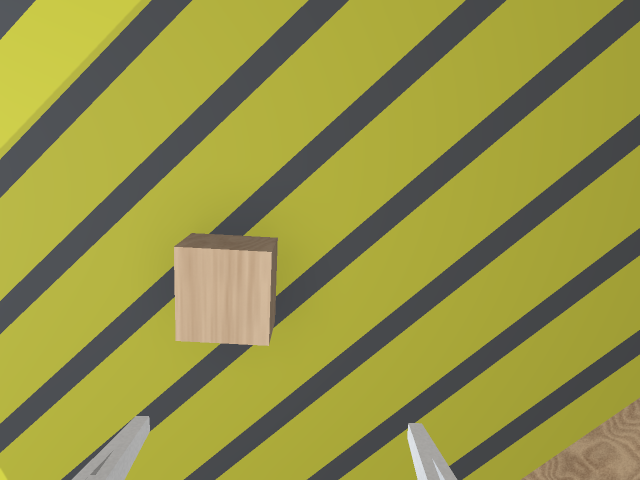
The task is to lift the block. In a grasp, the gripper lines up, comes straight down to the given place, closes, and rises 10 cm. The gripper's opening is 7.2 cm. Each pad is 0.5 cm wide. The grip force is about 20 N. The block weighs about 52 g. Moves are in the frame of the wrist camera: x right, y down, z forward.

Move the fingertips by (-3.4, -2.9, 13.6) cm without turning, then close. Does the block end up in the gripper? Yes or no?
Yes
